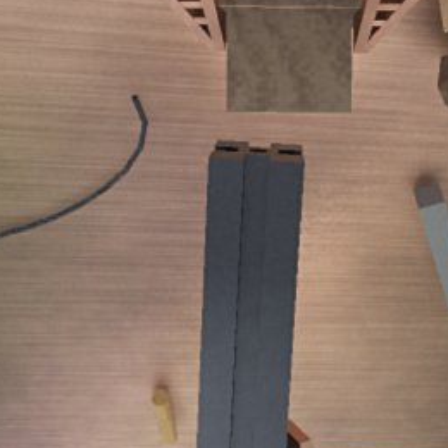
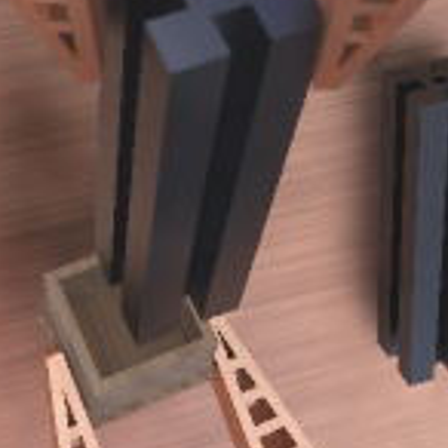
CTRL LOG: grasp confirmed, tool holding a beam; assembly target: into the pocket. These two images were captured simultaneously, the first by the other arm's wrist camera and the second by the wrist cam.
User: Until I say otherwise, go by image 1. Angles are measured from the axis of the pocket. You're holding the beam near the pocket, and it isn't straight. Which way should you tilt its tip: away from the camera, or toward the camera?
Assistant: away
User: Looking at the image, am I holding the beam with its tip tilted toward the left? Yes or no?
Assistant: No
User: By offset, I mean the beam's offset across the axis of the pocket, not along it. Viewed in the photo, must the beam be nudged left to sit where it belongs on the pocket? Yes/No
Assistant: No
